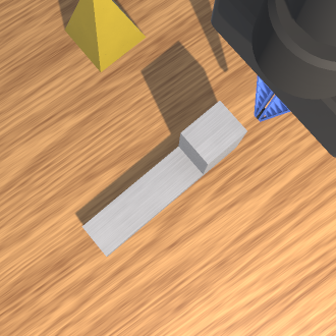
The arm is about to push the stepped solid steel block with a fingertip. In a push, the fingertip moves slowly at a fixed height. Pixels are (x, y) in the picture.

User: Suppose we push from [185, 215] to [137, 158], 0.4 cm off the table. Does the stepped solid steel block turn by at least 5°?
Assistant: Yes.
